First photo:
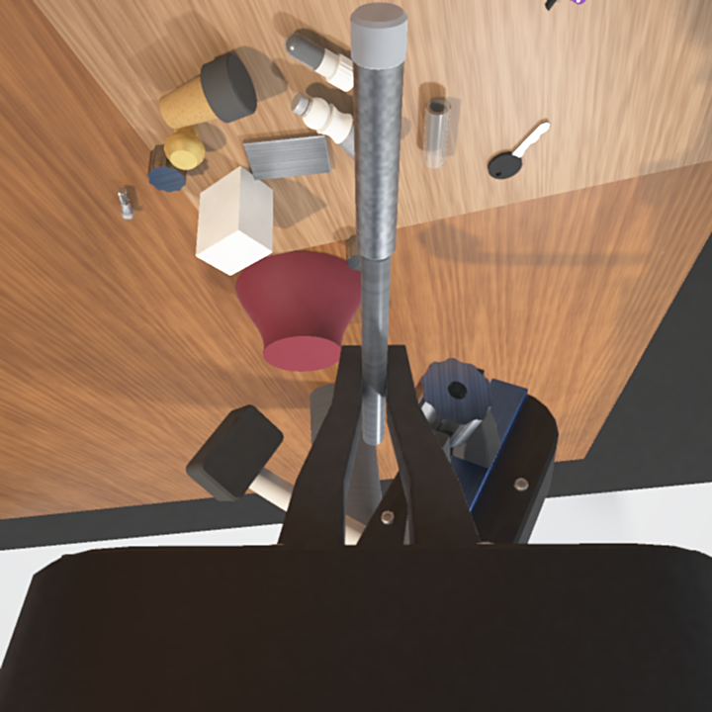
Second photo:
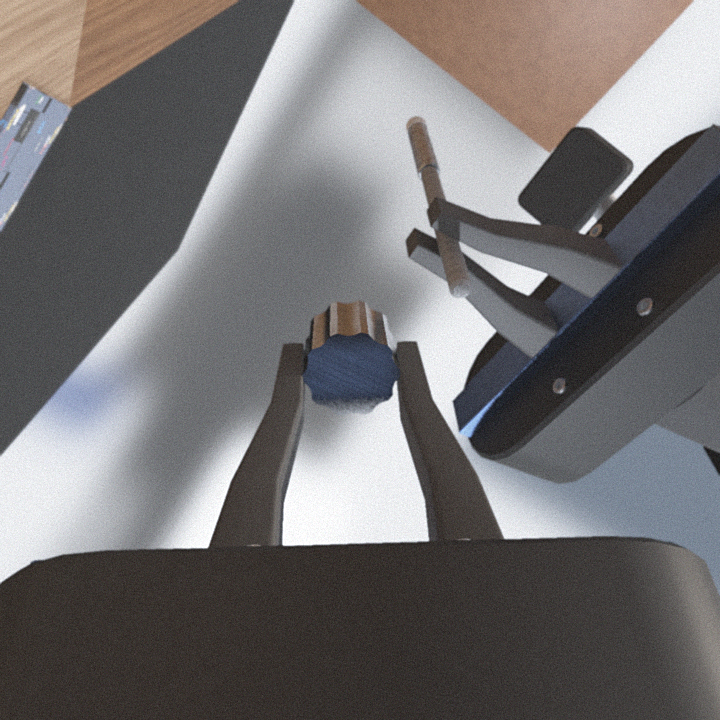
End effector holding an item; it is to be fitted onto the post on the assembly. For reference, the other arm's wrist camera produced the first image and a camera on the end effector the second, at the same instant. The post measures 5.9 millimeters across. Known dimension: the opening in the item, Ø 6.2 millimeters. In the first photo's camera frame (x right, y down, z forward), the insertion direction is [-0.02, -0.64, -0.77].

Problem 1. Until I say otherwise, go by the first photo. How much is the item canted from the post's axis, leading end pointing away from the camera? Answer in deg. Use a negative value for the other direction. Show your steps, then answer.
Leading end at (457, 390)
10 mm back along its center line: (446, 405)
If it were straight, that would be at (453, 409)
The difference has a component of 2.2 px further from the camera
At about 2.62 px/mm, that's 2.2 / 2.62 = 0.8 mm
Its back end leans asin(0.8 / 10) = 5° that way, so its leading end points nearer to the camera
Answer: -5
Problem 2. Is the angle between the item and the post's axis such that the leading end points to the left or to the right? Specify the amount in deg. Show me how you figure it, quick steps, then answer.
Leading end at (457, 390)
10 mm back along its center line: (446, 405)
If it were straight, that would be at (453, 409)
The difference has a component of 7.3 px to the left
At about 3.25 px/mm, that's 7.3 / 3.25 = 2.2 mm
Its back end leans asin(2.2 / 10) = 13° that way, so its leading end points to the right
Answer: 13 degrees right
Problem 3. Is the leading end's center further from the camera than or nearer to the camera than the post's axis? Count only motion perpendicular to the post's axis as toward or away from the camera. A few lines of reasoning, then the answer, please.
The first photo: leading end at (457, 390), post at (373, 437)
The second photo: leading end at (349, 340), post at (461, 290)
Let g be the gap along the axis, d the offset away from the first photo's camera, and s the offset to the right in the first photo
s ≈ 22.3 mm
In the first photo it looks -14.5 mm out along the axis: 0.53 g - 0.84 d + 0.11 s = -14.5
In the second photo it looks -31.1 mm across the axis (right is positive): -0.77 d - 0.64 s = -31.1
Solving: g = 2.7 mm, d = 21.9 mm
Answer: Further
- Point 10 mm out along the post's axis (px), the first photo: (373, 456)
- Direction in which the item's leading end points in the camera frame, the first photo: [0.19, -0.53, -0.82]
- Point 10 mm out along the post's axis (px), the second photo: (468, 315)
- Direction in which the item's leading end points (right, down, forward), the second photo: [-0.04, -0.47, 0.88]
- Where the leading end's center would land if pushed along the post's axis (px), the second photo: (349, 333)
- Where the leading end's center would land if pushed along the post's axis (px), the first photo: (458, 384)
